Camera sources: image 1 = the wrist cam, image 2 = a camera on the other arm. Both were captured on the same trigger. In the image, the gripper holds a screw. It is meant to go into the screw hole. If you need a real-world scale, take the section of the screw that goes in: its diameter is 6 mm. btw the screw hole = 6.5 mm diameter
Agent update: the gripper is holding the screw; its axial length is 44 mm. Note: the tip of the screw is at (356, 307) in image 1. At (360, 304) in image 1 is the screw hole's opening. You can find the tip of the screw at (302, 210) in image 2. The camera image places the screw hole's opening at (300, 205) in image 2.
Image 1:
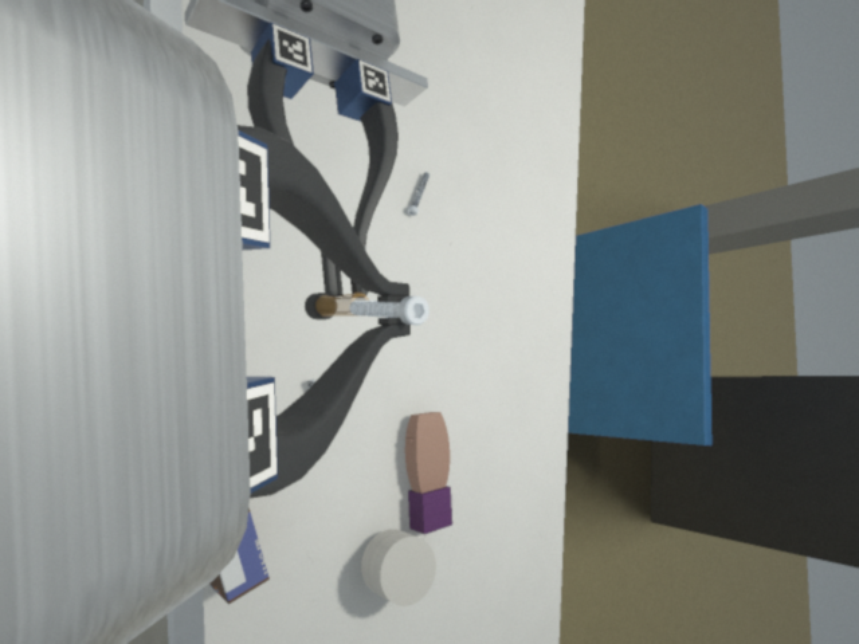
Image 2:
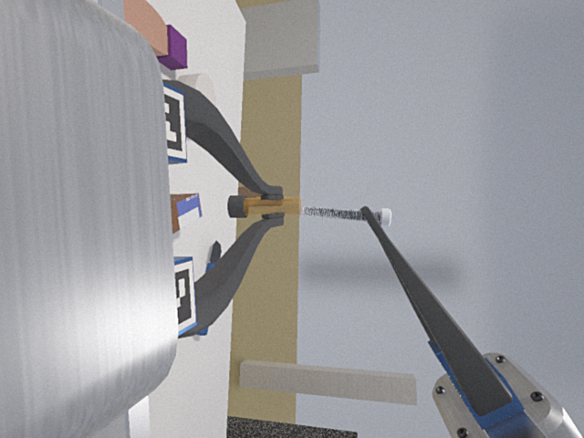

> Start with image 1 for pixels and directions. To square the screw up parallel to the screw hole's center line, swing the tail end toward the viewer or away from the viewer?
away
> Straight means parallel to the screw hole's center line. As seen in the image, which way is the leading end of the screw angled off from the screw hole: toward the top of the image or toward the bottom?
top
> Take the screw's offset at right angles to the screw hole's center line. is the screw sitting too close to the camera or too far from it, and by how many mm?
too close to the camera, 2.7 mm
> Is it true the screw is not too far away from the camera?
Yes
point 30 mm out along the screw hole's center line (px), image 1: (406, 302)
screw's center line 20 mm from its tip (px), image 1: (381, 309)
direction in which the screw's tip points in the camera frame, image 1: [-0.57, -0.04, 0.82]
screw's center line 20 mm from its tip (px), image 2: (341, 214)
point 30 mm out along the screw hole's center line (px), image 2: (360, 205)
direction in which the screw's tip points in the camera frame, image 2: [-0.99, -0.08, 0.08]
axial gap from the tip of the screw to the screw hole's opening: 0.9 mm
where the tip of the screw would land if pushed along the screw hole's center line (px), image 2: (300, 210)
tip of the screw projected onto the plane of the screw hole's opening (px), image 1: (354, 307)
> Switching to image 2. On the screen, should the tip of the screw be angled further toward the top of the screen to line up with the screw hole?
No
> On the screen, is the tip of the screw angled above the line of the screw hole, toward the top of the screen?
Yes
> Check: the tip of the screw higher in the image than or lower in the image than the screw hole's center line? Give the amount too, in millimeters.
lower, 2.6 mm
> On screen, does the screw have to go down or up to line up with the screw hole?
Up
